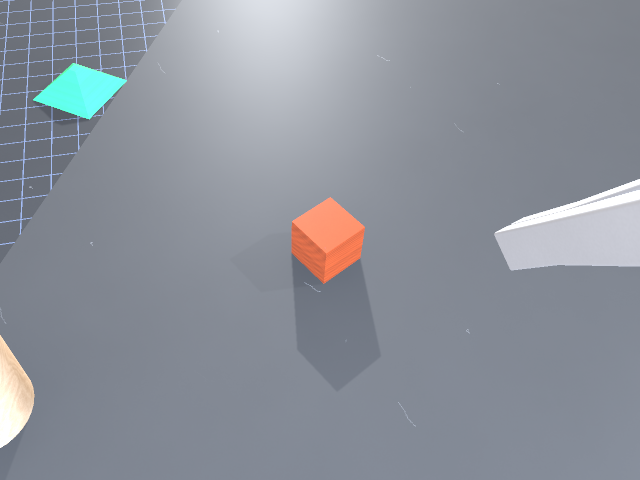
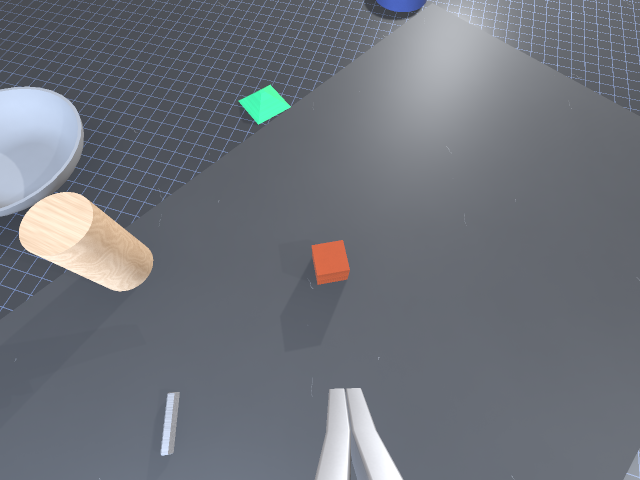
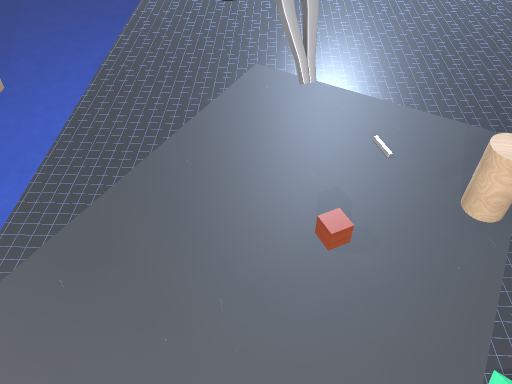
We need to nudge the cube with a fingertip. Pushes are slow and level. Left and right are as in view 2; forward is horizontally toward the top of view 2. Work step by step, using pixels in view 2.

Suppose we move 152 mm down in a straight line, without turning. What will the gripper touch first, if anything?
Path of the gripper's tip: (345, 402) to (332, 393)
Height above the table: 118 mm to -33 mm
After 116 mm, a finger hits the table at (335, 402).
Answer: The table
